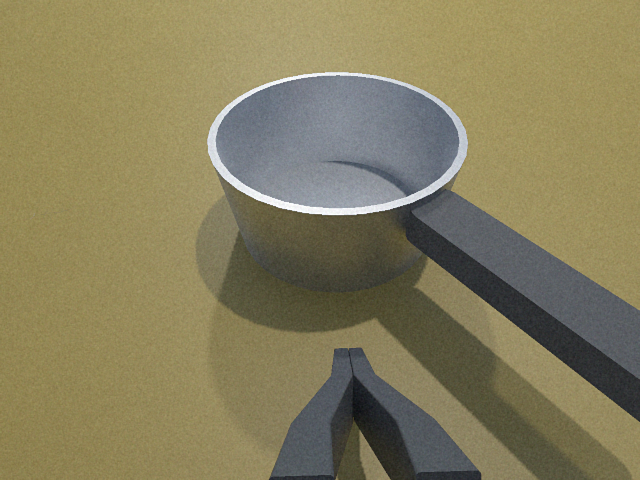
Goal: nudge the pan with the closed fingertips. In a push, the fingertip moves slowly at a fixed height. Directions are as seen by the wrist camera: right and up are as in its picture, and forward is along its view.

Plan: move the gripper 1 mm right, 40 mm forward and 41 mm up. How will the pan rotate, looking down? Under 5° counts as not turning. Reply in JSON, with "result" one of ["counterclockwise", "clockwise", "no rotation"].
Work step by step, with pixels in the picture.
The push goes from [348, 369] to [345, 252].
In the picture, it goes mostly up.
The center of mass is at [344, 193]. Projected to the push's height, it's at [344, 206].
The push's line passes through the center of mass.
Pushing up, through the center of mass, slides it with almost no turn.
Answer: {"result": "no rotation"}
